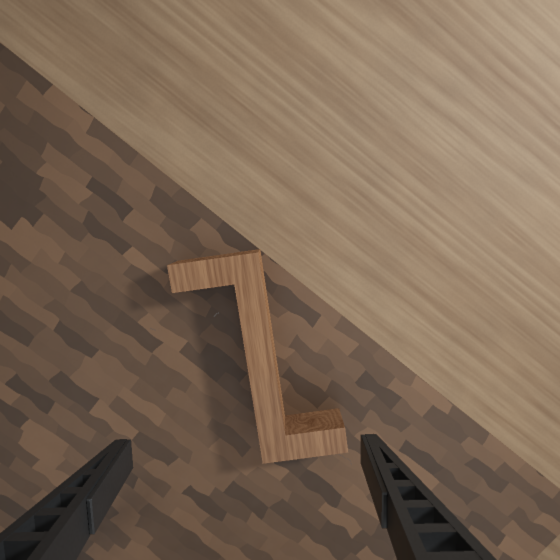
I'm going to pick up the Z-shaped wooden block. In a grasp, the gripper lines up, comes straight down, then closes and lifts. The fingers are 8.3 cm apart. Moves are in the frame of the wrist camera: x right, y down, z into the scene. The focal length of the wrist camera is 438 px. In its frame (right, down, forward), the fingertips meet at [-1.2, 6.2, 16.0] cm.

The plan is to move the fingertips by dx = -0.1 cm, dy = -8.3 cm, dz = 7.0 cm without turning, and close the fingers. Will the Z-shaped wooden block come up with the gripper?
No

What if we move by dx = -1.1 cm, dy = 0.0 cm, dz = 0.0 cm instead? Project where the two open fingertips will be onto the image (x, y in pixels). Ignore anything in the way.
[102, 453] and [329, 448]

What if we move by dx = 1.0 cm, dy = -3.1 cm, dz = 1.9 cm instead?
[172, 358] and [376, 354]

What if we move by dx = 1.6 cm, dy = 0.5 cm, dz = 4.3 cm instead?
[199, 427] and [378, 423]

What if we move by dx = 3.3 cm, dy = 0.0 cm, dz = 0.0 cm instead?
[222, 453] and [449, 448]

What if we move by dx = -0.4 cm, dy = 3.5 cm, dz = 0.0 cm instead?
[121, 549] and [349, 545]

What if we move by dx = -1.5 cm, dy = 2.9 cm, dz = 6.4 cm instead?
[145, 460] and [307, 457]
